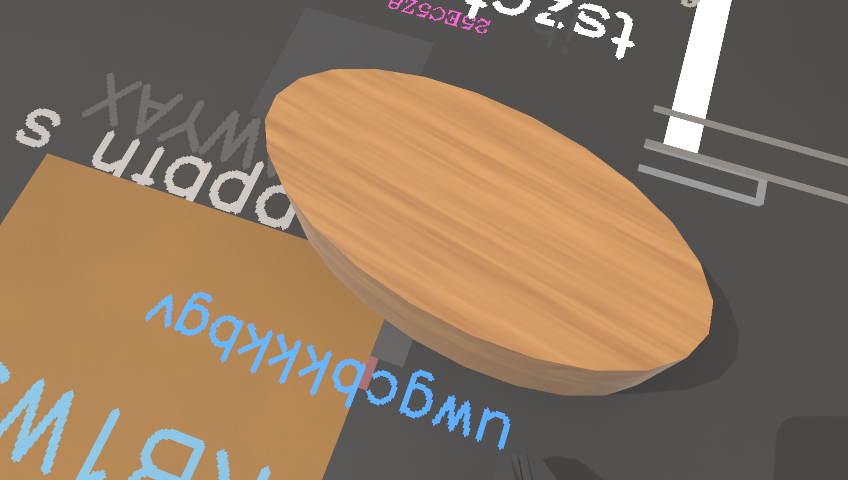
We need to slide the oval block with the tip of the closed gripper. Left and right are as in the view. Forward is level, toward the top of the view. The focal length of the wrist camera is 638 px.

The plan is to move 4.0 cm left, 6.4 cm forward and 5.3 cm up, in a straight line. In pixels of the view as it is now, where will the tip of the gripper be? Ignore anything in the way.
(284, 34)

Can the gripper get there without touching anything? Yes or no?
Yes

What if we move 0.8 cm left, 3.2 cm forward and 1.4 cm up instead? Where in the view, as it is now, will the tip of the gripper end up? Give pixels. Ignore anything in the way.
(474, 303)

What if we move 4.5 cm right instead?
(745, 479)

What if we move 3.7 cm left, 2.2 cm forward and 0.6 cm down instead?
(338, 373)

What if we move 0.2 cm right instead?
(525, 479)
